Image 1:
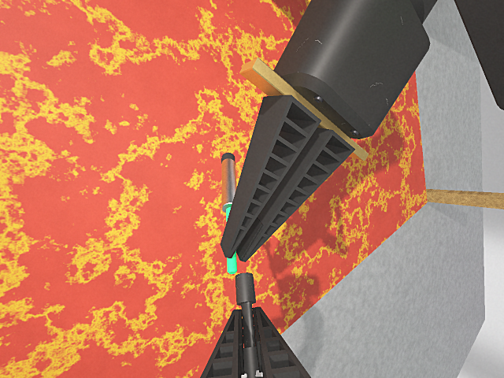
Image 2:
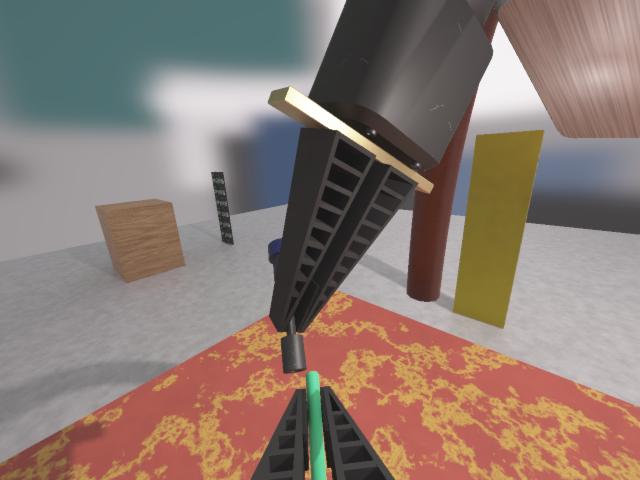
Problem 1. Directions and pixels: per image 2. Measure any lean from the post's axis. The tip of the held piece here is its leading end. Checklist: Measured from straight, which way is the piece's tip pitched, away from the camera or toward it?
The tip is pitched 5° toward the camera.

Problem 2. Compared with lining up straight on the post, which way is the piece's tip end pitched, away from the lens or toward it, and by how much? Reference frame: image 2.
Toward the lens, 5°

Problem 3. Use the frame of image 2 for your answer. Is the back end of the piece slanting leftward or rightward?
It slants leftward.

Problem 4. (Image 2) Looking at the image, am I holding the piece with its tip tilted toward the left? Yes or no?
No

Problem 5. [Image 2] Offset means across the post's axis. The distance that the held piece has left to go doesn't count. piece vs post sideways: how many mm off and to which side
9 mm, left
